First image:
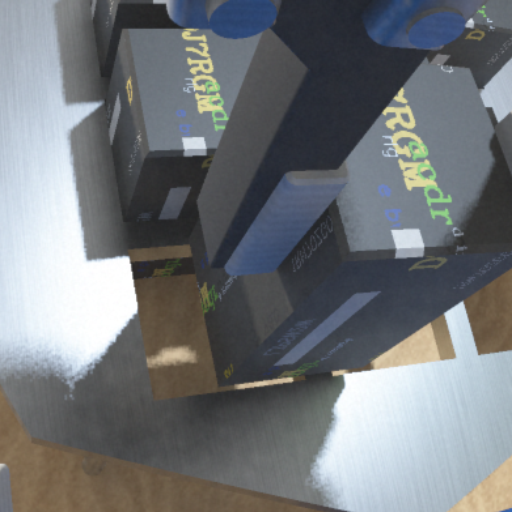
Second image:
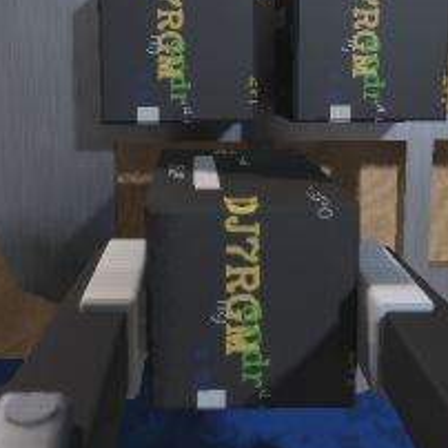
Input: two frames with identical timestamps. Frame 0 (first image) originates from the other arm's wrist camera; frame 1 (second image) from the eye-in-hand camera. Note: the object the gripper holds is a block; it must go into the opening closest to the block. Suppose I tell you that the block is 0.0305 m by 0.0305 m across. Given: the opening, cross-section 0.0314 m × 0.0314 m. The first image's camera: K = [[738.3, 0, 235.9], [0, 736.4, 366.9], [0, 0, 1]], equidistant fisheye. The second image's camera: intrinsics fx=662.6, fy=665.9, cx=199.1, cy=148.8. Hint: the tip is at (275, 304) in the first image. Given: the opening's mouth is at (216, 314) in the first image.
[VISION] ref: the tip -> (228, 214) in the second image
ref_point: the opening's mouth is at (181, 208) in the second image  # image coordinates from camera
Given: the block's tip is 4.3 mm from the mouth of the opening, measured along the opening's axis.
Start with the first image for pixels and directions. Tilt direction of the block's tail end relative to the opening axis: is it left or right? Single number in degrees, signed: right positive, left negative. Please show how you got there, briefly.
Tip at (275, 304)
50 mm back along its center line: (388, 180)
If it were straight, that would be at (389, 181)
The difference has a component of 1.1 px left
At about 6.41 px/mm, that's 1.1 / 6.41 = 0.2 mm
Its tail end leans asin(0.2 / 50) = 0° that way
Final answer: 0
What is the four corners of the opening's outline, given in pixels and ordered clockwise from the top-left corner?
(127, 249), (272, 238), (305, 379), (153, 400)
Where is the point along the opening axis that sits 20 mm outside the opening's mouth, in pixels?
(245, 275)
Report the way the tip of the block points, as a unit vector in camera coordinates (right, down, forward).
[-0.27, 0.28, 0.92]
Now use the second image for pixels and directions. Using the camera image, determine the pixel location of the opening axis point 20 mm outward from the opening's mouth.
(180, 229)
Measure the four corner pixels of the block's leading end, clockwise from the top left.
(165, 153), (291, 152), (290, 274), (167, 275)
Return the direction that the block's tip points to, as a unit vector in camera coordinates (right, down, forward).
[-0.01, -0.13, 0.99]
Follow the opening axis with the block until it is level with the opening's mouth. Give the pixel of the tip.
(227, 210)
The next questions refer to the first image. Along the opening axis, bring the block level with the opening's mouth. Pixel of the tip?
(268, 312)
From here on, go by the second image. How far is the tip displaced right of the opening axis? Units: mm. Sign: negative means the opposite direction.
11.0
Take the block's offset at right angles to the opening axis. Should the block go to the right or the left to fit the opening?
It should go to the left.
